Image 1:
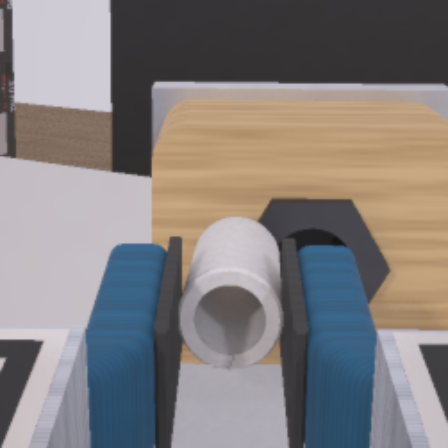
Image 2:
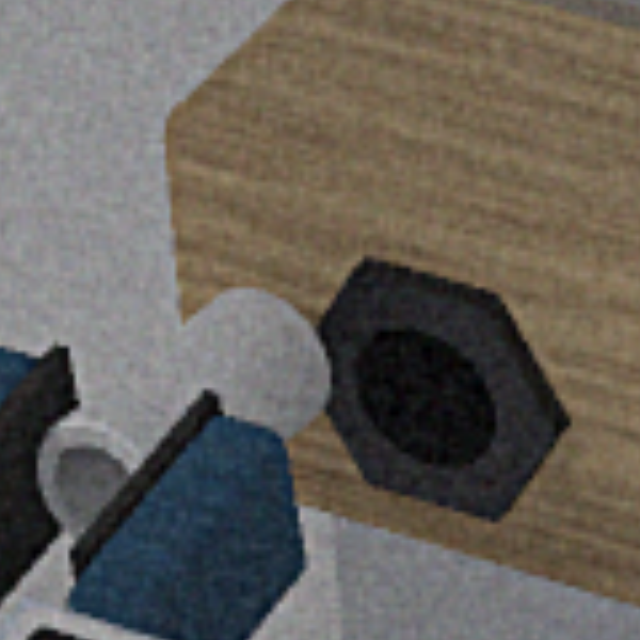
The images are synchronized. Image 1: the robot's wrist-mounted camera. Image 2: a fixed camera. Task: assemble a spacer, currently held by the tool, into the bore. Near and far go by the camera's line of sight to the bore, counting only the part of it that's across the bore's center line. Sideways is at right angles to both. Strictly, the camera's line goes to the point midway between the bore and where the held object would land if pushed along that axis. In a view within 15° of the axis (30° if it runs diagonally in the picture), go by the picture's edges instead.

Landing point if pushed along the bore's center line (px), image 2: [299, 323]
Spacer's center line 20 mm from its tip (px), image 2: [103, 489]
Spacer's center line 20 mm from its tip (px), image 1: [230, 318]

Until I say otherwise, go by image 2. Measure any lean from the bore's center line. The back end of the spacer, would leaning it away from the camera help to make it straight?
Yes

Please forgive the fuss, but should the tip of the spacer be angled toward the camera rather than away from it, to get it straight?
Yes
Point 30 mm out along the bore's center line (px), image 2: [204, 630]
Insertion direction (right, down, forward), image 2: [0.49, -0.58, 0.65]
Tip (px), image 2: [266, 357]
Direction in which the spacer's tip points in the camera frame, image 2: [0.53, -0.51, 0.68]

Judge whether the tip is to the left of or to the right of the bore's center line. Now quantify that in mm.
Left, 10 mm
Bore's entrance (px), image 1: [311, 270]
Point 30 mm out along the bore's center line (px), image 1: [342, 390]
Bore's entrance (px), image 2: [424, 398]
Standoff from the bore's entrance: 5 mm
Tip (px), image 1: [236, 258]
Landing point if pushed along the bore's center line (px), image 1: [236, 245]

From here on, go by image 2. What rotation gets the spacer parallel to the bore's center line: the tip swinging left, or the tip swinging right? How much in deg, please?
Left, 5°
